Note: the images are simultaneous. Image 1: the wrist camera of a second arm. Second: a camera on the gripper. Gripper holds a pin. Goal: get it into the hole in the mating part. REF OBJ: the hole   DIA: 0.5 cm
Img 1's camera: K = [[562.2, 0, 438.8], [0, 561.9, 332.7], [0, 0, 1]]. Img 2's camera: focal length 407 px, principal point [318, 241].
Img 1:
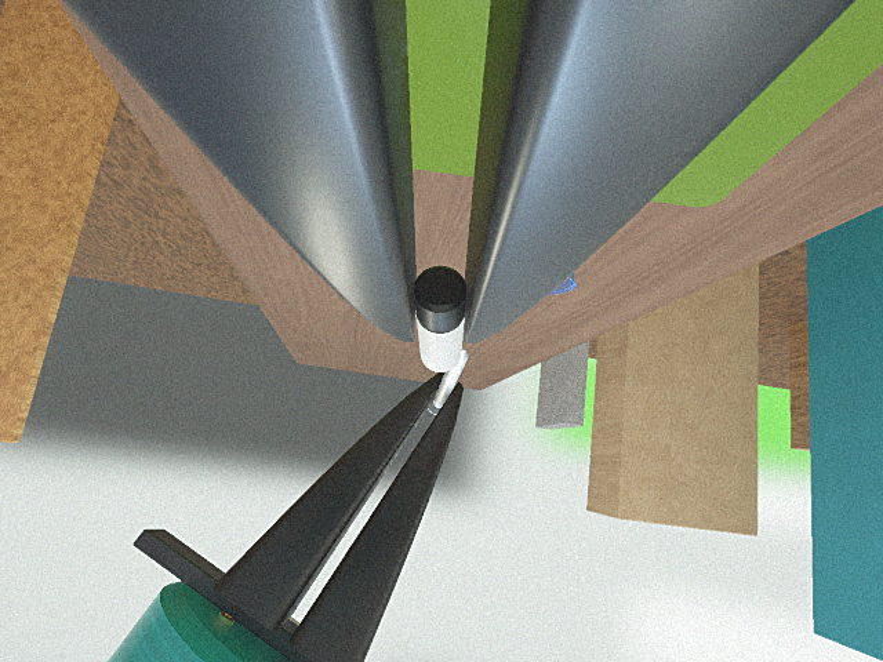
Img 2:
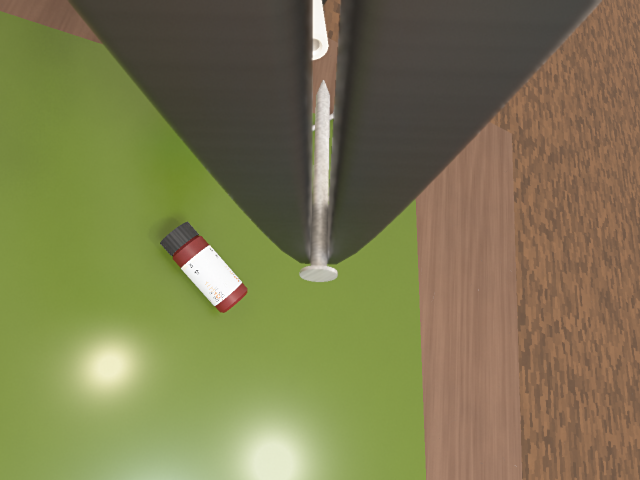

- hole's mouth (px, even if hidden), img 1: [440, 352]
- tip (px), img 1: [463, 349]
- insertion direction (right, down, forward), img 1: [-0.01, -0.38, -0.92]
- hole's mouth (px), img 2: [312, 47]
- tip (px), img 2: [323, 80]
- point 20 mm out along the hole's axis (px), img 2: [318, 91]
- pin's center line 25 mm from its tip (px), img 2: [321, 138]
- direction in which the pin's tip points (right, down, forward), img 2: [0.02, -0.91, 0.42]
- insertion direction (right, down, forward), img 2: [-0.10, -0.91, 0.41]
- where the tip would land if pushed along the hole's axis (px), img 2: [321, 63]
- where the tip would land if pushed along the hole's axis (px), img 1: [464, 337]
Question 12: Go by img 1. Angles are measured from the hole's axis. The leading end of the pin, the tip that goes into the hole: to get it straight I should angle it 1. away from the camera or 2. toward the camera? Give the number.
1
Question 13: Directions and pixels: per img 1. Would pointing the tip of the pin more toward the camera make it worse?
Yes
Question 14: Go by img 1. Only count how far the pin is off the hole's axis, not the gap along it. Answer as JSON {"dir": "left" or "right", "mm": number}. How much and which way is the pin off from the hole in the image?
{"dir": "right", "mm": 6}
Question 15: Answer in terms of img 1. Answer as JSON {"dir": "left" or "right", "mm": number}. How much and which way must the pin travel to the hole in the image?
{"dir": "left", "mm": 6}
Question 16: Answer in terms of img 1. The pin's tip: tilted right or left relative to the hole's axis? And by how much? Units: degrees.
6 degrees right
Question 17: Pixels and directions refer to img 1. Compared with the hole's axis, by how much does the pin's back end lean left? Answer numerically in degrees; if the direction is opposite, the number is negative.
6
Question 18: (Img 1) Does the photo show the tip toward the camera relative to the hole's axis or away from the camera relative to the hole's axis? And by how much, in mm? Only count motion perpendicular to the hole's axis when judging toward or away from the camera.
5 mm away
